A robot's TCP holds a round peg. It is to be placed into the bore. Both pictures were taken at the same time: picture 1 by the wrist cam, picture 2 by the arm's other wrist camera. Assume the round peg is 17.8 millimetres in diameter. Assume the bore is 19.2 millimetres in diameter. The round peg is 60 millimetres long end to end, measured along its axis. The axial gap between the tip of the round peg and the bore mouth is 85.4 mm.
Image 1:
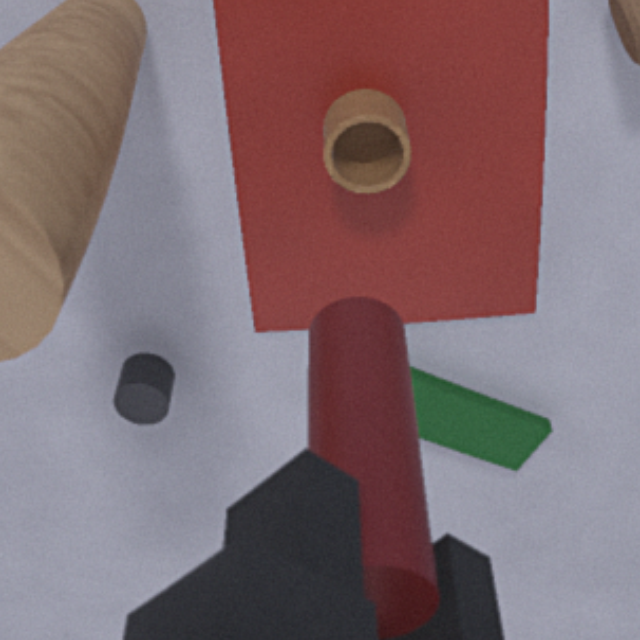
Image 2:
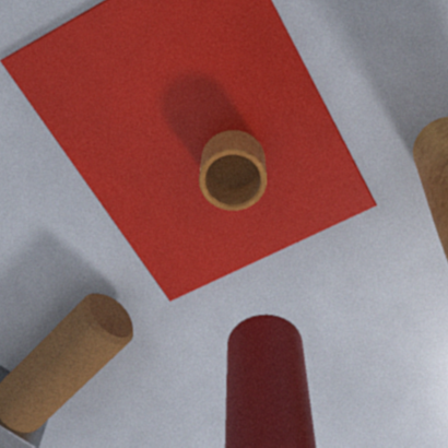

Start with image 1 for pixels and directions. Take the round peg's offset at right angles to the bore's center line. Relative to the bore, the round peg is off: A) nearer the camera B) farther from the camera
A

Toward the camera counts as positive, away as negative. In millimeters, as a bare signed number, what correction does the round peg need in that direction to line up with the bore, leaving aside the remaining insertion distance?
-7

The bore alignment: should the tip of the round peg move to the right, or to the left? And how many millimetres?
Right, 6 mm

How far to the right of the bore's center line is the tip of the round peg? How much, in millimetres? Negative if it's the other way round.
-6
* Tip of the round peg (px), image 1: (356, 336)
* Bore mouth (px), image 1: (367, 155)
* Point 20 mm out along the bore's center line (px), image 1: (371, 191)
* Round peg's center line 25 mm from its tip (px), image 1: (362, 430)
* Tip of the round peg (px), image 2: (264, 345)
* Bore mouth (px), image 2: (232, 180)
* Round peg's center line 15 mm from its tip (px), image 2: (267, 389)
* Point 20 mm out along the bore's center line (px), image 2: (232, 207)
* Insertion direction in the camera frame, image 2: [-0.01, -0.43, 0.90]
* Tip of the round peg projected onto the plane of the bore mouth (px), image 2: (256, 188)
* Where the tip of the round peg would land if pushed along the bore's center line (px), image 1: (344, 135)
